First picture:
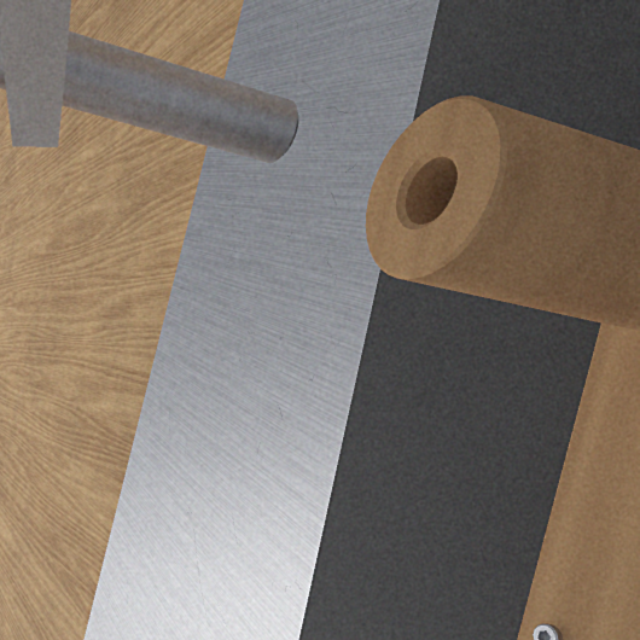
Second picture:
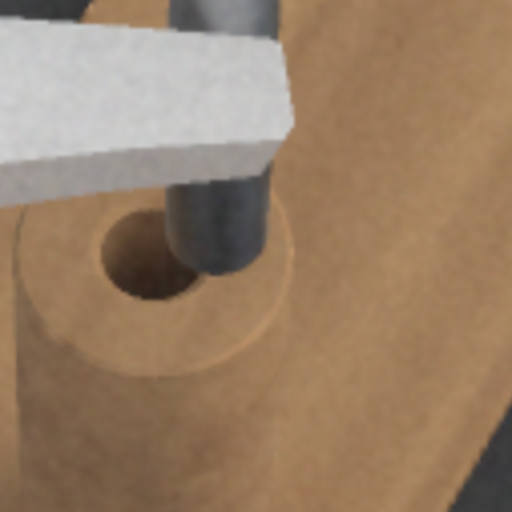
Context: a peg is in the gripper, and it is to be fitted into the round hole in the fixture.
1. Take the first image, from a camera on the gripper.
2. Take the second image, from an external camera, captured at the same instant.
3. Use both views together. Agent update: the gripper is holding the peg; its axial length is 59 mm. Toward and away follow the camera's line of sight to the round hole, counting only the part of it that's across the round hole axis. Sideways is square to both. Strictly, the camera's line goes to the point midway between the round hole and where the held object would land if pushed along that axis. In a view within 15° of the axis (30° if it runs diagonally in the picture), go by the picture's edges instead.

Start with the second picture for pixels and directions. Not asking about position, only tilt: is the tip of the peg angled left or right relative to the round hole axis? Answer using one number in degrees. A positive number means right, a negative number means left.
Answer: 0
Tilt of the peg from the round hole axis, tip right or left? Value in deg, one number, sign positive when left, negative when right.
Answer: 0
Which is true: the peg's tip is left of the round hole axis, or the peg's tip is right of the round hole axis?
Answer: Right
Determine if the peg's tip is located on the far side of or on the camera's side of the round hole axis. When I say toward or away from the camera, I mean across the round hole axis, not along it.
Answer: Camera's side
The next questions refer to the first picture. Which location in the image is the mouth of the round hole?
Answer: (425, 189)
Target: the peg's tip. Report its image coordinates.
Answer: (283, 133)
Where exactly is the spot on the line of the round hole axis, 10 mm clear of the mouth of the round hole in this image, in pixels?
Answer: (347, 168)
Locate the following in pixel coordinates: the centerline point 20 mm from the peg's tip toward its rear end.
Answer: (112, 82)
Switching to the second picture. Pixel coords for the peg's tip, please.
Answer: (216, 234)
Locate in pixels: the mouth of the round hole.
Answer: (153, 249)
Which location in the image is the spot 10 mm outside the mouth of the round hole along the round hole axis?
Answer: (154, 176)
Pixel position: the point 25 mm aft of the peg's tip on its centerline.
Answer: (223, 35)
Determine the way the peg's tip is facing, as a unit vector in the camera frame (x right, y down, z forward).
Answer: [0.02, 0.46, 0.89]
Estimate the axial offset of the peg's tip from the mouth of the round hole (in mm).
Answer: 14.2 mm
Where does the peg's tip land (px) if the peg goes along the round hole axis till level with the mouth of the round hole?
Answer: (211, 337)
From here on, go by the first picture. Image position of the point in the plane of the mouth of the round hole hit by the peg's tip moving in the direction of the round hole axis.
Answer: (390, 162)
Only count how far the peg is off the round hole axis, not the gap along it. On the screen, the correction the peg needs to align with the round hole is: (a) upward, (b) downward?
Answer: (b) downward
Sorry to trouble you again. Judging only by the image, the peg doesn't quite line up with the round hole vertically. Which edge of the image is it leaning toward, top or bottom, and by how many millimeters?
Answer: Top, 1.7 mm
